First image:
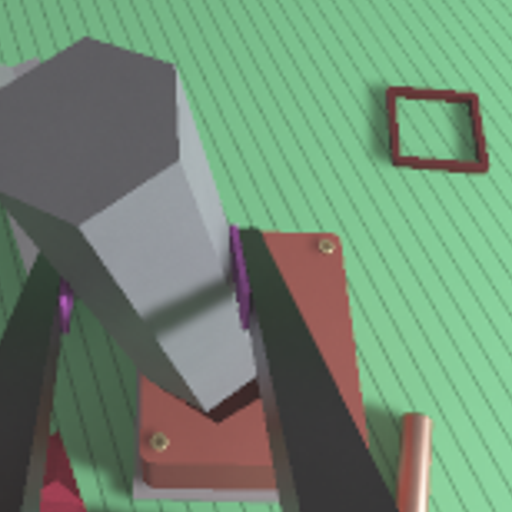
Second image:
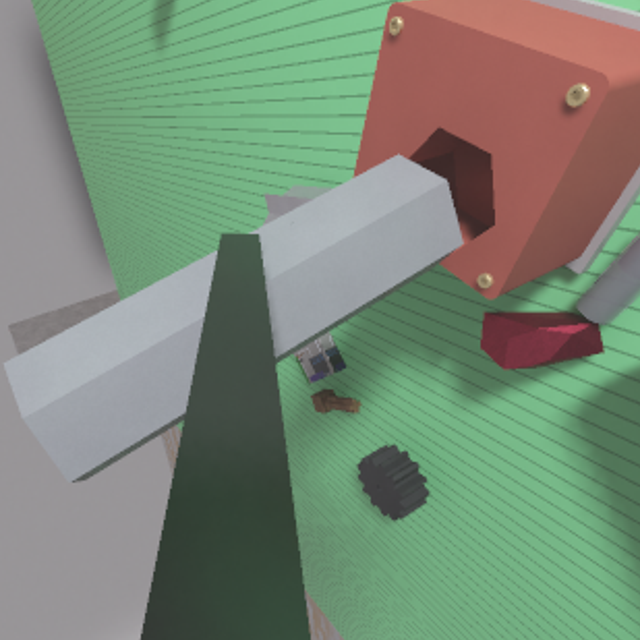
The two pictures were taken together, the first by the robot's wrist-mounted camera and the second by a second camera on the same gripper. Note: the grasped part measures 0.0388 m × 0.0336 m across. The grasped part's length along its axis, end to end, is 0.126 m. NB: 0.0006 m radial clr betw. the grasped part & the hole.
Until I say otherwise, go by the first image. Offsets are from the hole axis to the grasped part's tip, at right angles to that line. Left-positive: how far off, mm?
4.4 mm
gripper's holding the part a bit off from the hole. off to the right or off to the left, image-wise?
to the left
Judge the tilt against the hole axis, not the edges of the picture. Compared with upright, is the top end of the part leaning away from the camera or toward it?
toward
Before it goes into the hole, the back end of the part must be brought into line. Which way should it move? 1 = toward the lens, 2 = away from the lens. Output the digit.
2
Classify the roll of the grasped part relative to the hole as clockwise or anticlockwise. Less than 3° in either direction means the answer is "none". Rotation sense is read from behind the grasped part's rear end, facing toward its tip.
none
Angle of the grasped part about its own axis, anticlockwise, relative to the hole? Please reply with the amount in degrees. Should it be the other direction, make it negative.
+2
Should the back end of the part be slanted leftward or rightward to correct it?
It should be slanted rightward.
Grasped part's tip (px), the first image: (202, 343)
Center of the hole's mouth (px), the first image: (215, 354)
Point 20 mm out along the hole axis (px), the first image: (219, 333)
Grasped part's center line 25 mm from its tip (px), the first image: (187, 315)
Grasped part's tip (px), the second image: (415, 214)
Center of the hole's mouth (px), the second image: (444, 193)
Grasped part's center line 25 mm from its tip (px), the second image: (353, 249)
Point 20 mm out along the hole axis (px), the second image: (398, 209)
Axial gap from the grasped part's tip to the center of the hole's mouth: 10.7 mm
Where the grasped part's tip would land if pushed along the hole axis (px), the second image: (439, 205)
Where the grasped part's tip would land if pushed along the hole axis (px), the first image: (201, 353)
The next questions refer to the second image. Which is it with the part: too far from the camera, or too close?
Too far from the camera, 3.1 mm.
